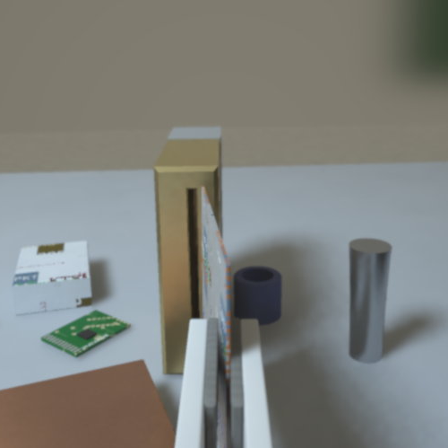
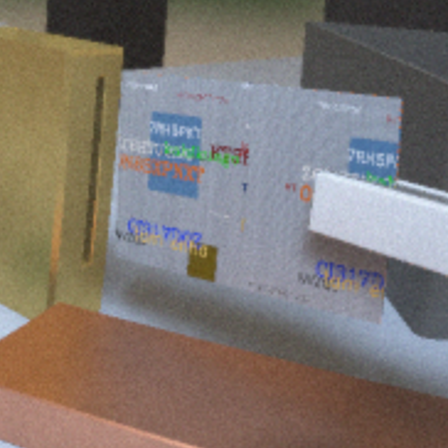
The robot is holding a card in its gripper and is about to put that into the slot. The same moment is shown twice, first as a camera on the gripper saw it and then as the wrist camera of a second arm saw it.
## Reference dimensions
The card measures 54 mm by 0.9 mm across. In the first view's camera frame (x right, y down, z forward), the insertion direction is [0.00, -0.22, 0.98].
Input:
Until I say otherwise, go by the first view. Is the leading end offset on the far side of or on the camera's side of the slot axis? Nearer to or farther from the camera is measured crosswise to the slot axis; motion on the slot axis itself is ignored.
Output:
camera's side
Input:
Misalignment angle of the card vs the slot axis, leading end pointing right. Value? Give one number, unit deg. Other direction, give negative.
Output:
-5.0
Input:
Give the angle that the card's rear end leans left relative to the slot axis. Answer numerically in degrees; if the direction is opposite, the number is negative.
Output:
-5.0
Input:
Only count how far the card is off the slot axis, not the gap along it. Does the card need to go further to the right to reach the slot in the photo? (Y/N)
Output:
N
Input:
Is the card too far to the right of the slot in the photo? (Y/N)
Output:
Y
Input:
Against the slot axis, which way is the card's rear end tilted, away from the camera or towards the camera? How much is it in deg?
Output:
5.0° towards
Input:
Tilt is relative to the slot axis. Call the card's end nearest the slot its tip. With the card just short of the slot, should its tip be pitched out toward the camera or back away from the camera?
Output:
Out toward the camera
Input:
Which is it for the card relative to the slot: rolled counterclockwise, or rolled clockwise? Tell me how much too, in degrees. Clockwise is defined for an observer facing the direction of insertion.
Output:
0.9° clockwise
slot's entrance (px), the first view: [193, 263]
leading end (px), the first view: [203, 261]
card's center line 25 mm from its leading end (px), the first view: [208, 286]
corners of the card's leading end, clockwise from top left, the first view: [201, 190], [204, 190], [205, 329], [202, 329]
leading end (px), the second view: [119, 165]
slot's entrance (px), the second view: [95, 173]
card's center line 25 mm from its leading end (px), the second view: [189, 177]
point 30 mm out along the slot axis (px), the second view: [170, 199]
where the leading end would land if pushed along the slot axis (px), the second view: [105, 160]
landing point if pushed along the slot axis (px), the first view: [204, 254]
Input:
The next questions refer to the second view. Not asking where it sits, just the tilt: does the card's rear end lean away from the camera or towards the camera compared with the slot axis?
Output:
away
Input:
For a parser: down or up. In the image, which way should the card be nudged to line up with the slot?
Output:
down
